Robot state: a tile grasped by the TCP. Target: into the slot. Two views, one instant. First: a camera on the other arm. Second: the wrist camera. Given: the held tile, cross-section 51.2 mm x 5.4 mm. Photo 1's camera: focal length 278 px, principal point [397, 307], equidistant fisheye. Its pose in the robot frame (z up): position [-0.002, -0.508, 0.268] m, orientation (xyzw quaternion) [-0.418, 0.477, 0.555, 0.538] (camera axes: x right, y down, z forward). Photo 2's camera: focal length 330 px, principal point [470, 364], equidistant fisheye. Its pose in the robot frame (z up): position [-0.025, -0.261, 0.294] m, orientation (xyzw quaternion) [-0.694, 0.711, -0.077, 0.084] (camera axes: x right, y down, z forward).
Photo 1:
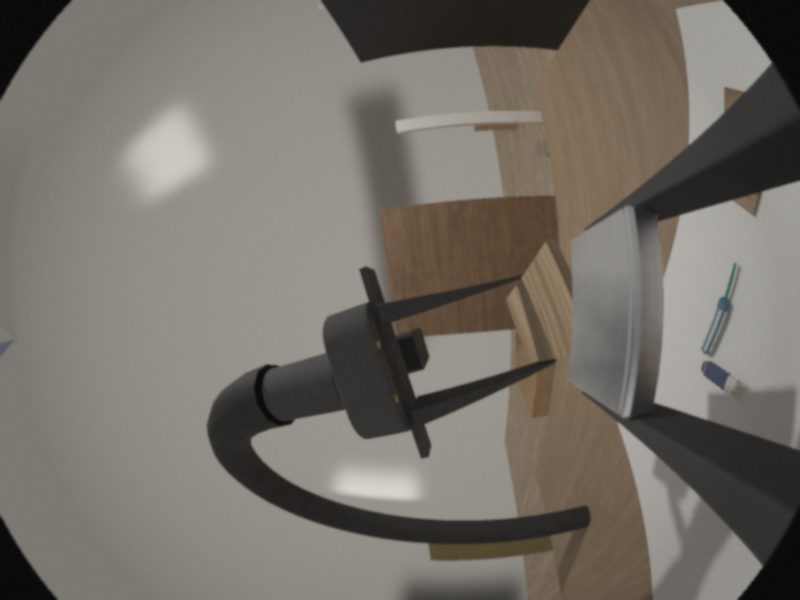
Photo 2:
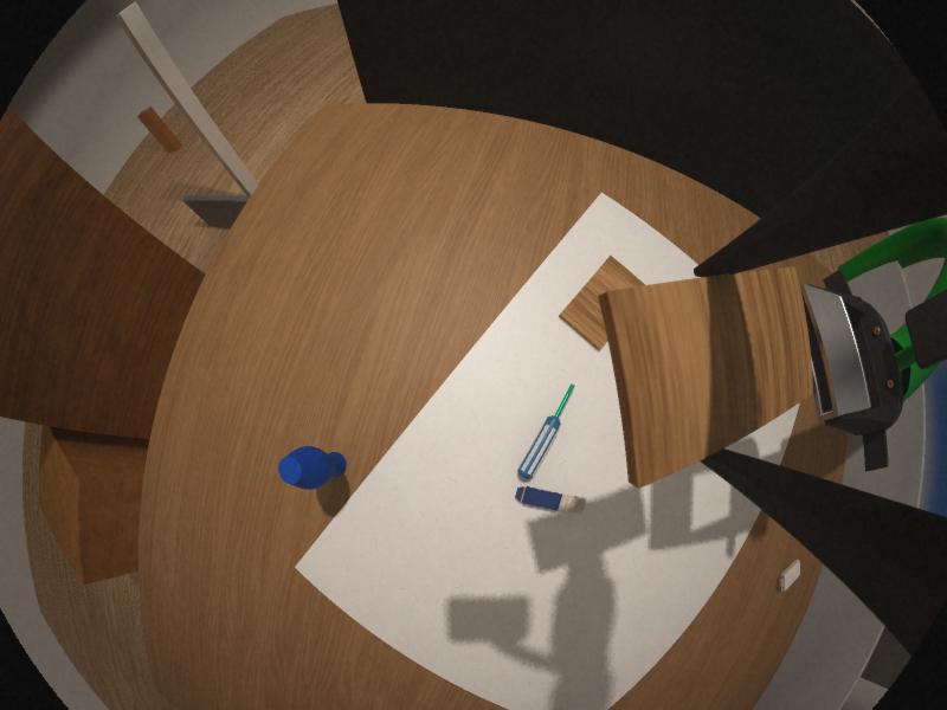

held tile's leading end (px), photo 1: [574, 292]
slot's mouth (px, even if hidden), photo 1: [584, 310]
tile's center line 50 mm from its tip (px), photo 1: [539, 316]
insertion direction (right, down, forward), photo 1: [-0.20, 0.00, -0.98]
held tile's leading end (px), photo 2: [803, 330]
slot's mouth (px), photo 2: [814, 350]
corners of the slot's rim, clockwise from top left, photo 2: [792, 297], [800, 291], [832, 410], [821, 413]
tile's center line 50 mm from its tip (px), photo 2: [738, 355]
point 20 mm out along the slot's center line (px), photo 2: [790, 348]
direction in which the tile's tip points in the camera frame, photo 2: [0.97, -0.21, 0.07]
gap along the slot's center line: 0.0075 m
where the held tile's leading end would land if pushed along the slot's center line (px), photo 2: [811, 331]
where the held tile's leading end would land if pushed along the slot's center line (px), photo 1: [581, 291]
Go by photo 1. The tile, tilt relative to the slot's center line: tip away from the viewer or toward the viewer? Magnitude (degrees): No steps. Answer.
away, 2°
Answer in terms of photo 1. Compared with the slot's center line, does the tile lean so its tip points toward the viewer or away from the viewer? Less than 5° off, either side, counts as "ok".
ok
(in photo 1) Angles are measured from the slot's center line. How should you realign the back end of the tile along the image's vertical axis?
Tilt it up
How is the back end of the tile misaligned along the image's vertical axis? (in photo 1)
Tilted down
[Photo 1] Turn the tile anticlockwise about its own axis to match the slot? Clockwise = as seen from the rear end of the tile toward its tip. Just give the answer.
yes
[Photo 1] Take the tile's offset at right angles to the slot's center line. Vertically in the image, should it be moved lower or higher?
Lower
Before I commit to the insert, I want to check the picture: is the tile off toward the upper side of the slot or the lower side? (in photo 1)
It's off toward the upper side in the picture.
